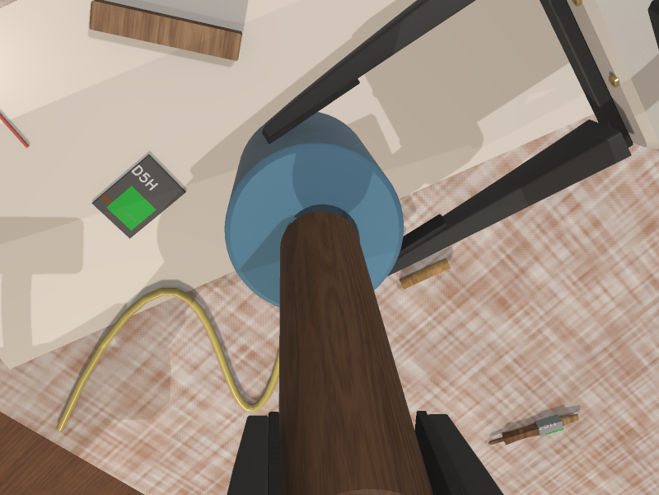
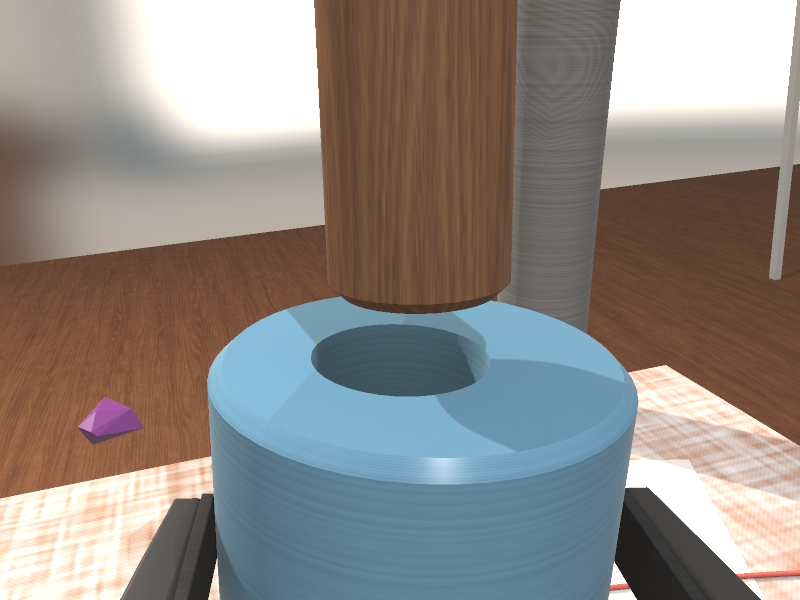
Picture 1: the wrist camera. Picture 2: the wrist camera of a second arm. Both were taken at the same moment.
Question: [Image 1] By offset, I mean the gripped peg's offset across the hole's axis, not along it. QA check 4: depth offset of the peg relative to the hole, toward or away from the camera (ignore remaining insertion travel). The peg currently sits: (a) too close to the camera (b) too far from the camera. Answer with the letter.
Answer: a
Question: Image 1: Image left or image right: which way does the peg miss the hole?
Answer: Image left
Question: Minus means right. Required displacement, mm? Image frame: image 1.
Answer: -1 mm
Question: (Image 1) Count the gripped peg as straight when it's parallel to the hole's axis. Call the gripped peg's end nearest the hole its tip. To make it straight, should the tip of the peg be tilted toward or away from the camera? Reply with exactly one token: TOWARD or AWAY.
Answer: AWAY
